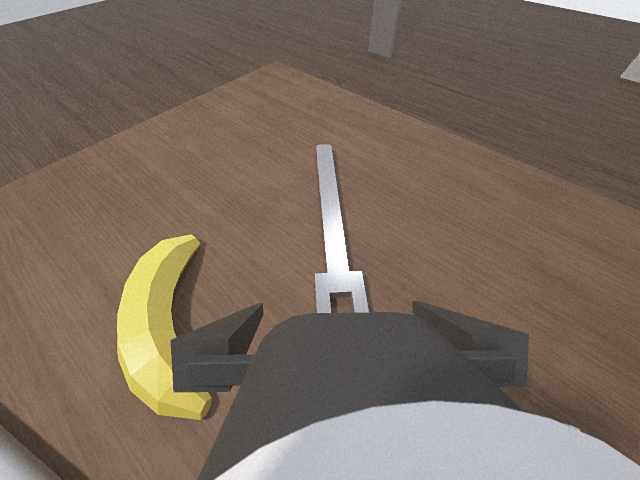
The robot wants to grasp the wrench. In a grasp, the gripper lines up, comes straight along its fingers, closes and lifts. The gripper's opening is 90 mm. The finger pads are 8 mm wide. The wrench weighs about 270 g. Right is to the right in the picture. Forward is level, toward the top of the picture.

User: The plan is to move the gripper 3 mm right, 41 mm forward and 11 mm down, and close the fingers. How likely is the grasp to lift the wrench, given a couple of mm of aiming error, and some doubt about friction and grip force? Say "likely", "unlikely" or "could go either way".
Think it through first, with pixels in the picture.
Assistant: Open fingertips: [277, 260] and [401, 258]
Their height above the table: 23 mm
Way in: clear.
Between the pads: nothing. They close 14 mm short of it.
Answer: unlikely
